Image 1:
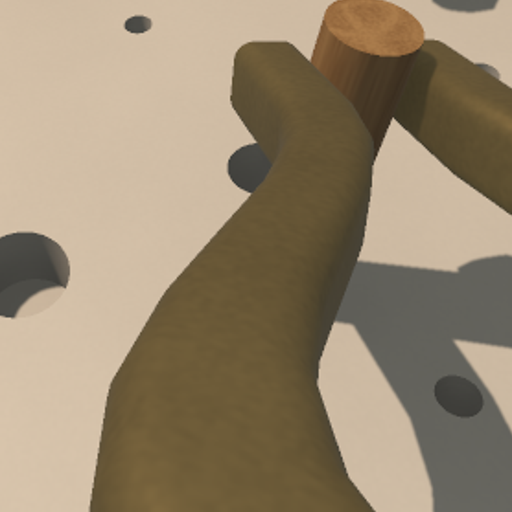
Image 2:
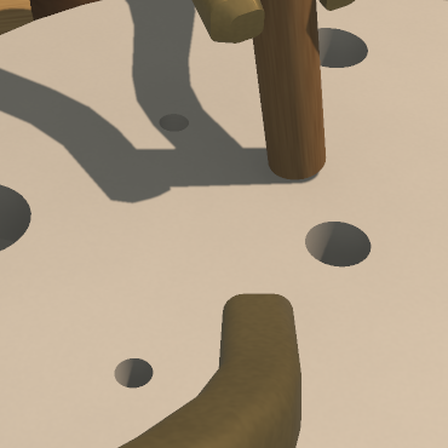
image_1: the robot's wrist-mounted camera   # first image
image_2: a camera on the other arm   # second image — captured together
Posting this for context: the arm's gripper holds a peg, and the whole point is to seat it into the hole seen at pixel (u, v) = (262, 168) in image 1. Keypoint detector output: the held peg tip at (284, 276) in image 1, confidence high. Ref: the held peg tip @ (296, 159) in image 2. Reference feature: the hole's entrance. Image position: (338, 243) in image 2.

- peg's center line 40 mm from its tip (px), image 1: (362, 56)
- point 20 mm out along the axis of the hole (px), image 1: (265, 75)
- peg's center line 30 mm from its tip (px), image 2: (283, 11)
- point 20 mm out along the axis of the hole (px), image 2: (354, 143)
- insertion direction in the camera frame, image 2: [-0.07, 0.69, 0.72]
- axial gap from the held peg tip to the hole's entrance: 1 mm
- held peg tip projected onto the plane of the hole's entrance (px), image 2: (296, 165)
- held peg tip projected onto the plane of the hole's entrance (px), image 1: (283, 281)

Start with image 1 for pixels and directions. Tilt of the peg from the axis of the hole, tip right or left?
left

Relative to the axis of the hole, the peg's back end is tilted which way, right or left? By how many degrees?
right, 9.6°

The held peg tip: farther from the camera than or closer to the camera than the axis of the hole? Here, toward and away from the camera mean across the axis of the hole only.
closer

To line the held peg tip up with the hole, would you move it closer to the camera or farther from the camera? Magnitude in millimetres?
farther, 20 mm

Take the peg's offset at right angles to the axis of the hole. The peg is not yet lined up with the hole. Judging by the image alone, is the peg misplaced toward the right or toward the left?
Toward the right

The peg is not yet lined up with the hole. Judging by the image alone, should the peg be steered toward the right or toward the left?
Toward the left

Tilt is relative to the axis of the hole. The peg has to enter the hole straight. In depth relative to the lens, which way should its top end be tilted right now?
Toward the lens
